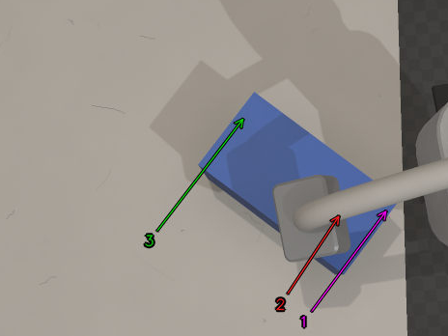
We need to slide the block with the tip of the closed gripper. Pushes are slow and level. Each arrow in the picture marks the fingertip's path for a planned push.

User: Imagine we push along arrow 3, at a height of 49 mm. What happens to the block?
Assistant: It slides, and turns clockwise by about 35° (seen from above).
